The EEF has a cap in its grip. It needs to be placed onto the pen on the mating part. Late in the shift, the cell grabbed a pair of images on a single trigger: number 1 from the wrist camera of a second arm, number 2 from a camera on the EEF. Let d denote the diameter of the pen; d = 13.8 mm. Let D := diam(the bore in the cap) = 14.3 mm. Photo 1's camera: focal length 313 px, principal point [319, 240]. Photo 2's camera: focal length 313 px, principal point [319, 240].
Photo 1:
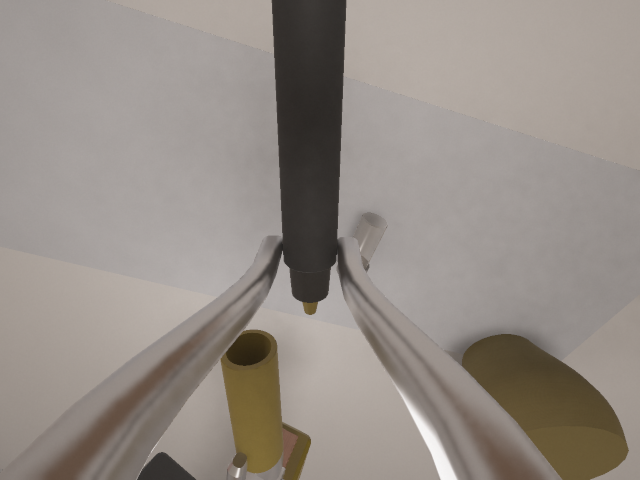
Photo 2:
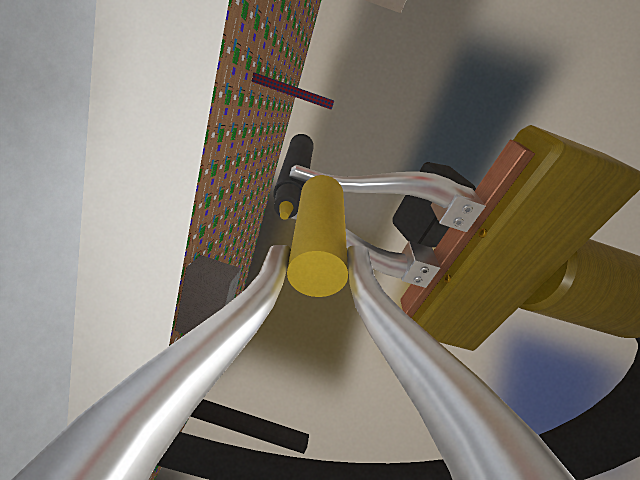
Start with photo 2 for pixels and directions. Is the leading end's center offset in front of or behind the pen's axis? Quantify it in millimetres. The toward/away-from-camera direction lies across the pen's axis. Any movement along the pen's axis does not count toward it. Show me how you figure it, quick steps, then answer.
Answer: Photo 2: leading end at [322, 194], pen at [284, 215]
Photo 1: leading end at [248, 348], pen at [310, 311]
Let g be the gap along the axis, d the offset away from photo 2's camera, and s the offset to the right in photo 2
s ≈ 15.3 mm
In photo 2 it looks -13.0 mm out along the axis: 0.53 g + 0.84 d - 0.08 s = -13.0
In photo 1 it looks 11.4 mm out along the axis: 0.78 g + 0.12 d + 0.61 s = 11.4
Solving: g = 5.3 mm, d = -17.4 mm
Answer: 17.4 mm in front

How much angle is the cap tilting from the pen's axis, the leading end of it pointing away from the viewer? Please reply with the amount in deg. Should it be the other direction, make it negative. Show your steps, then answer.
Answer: If it were straight, the cap would be seen about 27° from end-on
It's seen about 27° from end-on
Its back end leans 27 - 27 = 0°
Answer: 0

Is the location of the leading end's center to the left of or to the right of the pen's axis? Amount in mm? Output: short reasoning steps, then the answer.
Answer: Leading end at [322, 194], pen at [284, 215]
Gap along the axis ≈ 5.2 mm
Pushed straight on, it lands at [322, 189]
Its miss has a component of 33.5 px to the right
Scale that way ≈ 2.18 px/mm
Offset = 33.5 / 2.18 = 15.4 mm
Answer: 15.4 mm right
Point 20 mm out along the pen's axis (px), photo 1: [310, 353]
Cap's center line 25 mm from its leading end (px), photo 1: [255, 401]
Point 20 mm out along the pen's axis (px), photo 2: [278, 240]
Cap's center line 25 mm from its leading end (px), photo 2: [320, 225]
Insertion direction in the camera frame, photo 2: [0.04, -0.58, 0.81]
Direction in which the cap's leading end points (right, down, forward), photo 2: [0.03, -0.58, 0.81]
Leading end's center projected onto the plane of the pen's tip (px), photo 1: [247, 335]
